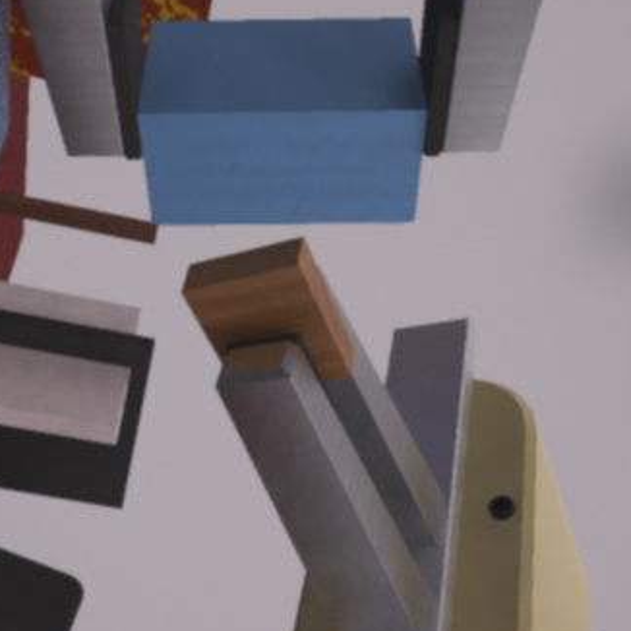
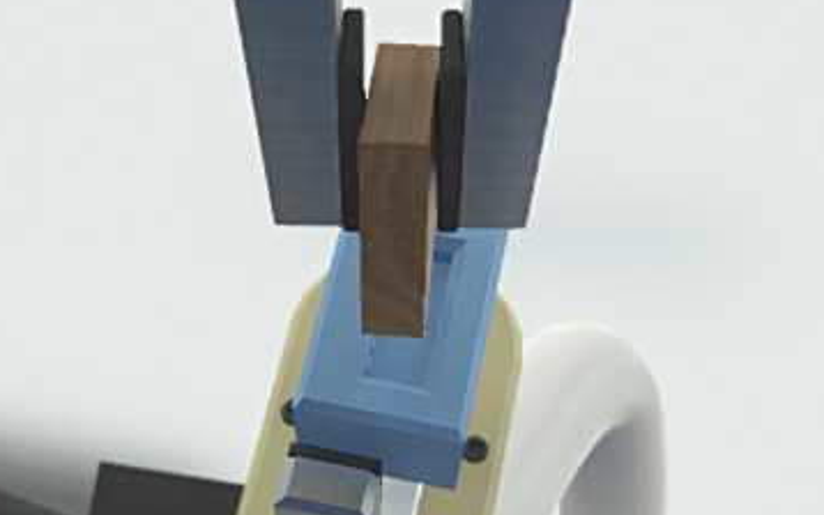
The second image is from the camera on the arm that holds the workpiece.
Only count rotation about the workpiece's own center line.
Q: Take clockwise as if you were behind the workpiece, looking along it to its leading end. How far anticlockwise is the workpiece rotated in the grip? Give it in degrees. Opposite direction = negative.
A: -4
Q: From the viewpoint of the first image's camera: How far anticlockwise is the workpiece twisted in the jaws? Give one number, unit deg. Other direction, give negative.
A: 4
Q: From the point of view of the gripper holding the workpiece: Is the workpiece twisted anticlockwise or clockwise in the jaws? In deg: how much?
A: 4° clockwise
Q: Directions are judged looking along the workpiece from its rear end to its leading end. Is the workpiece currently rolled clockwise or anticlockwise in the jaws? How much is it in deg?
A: 4° clockwise
